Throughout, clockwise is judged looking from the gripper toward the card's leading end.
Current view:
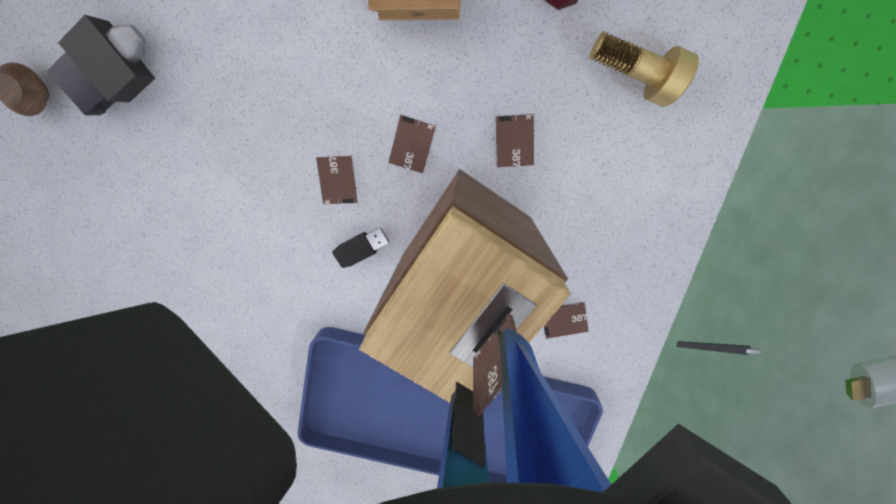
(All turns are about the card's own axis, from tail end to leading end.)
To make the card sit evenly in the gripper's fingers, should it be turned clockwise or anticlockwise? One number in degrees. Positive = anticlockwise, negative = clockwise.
0
